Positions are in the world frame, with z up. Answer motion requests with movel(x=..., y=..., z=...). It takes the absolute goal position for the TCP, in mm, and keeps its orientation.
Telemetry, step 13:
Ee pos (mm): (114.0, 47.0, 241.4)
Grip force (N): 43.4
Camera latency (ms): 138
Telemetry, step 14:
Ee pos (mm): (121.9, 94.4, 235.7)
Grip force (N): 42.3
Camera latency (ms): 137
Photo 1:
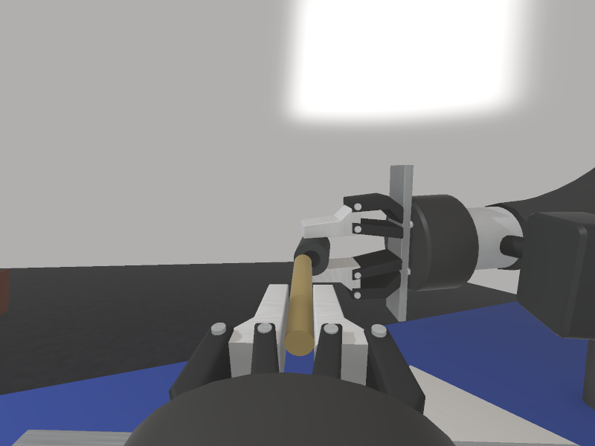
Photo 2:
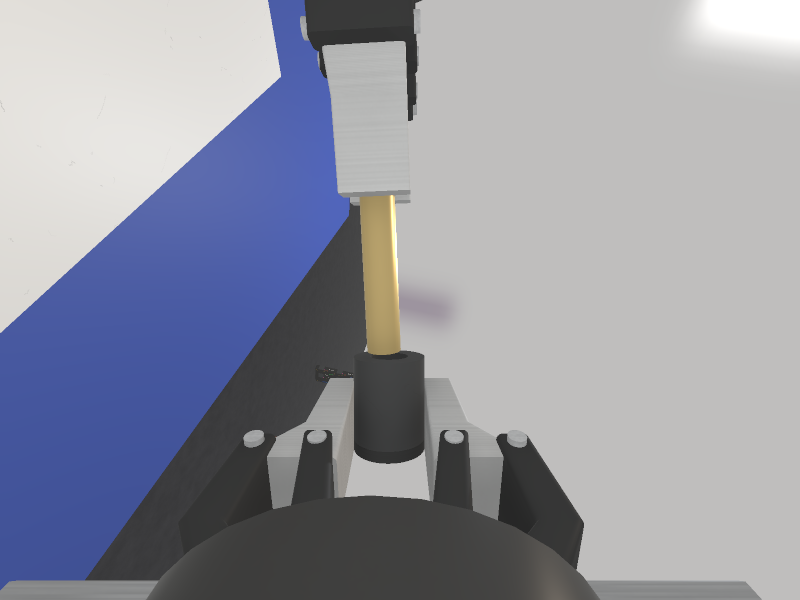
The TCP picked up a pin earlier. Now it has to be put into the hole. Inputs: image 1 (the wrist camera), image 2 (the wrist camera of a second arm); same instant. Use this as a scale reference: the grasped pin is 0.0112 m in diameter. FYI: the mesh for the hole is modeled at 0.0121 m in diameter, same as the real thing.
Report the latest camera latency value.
137 ms
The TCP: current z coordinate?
235.7
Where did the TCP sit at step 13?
(114.0, 47.0, 241.4)
